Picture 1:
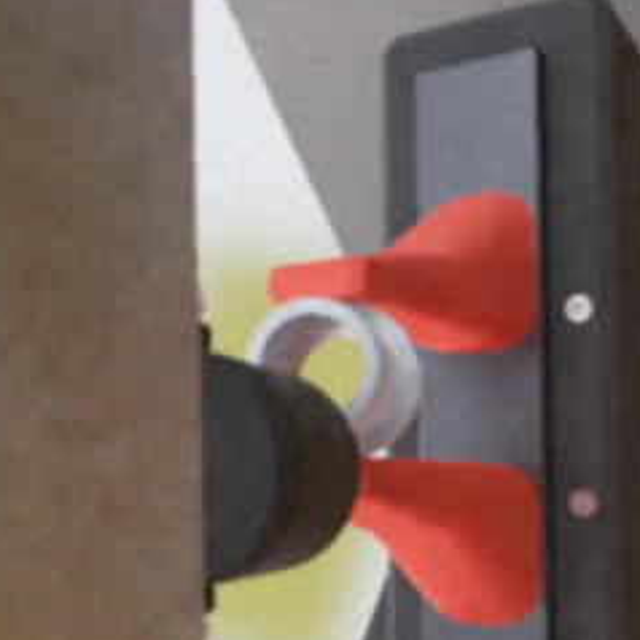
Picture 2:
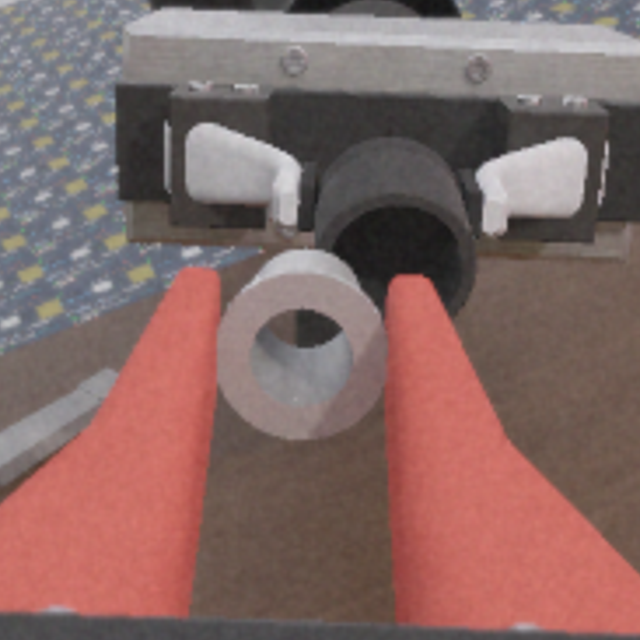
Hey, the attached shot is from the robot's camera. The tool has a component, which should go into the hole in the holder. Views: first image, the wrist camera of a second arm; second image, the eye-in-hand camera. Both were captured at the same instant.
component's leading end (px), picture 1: (310, 365)
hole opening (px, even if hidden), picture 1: (265, 471)
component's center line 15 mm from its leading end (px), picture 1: (334, 377)
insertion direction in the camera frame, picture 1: [-0.34, -0.02, -0.94]
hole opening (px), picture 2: (395, 269)
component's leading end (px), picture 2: (305, 305)
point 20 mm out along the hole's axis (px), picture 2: (403, 334)
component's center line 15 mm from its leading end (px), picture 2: (303, 339)
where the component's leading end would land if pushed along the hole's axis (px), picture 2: (306, 291)
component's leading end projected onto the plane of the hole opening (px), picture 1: (296, 361)

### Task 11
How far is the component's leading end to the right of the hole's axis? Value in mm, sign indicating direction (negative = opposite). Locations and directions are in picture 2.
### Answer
-12

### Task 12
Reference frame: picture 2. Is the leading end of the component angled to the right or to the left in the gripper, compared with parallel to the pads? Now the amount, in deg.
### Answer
0.9 degrees right

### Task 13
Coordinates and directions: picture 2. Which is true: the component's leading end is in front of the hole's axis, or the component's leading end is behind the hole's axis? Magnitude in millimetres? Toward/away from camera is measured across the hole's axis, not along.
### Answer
3 mm behind

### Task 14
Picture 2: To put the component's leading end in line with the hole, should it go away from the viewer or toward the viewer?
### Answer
toward

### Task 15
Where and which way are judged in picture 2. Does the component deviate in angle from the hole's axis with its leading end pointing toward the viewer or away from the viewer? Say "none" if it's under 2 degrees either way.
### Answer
away

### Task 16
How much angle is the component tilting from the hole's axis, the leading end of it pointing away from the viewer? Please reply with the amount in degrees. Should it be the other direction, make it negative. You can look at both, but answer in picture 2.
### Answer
8.2
